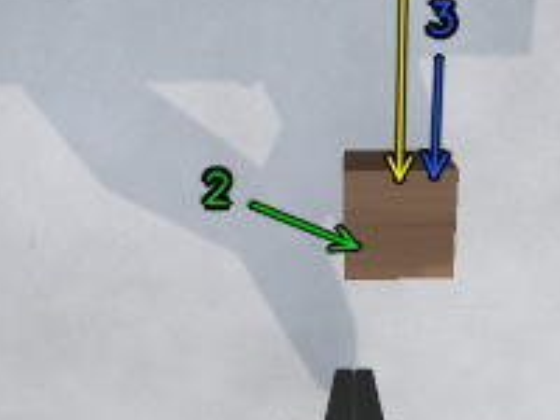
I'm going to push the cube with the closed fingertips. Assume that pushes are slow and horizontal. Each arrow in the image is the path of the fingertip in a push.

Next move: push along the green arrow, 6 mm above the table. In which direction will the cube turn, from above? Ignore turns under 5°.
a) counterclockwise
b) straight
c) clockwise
a

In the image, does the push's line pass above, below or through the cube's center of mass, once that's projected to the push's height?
Below it

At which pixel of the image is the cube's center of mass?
(396, 211)

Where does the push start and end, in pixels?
From (252, 204) to (355, 246)
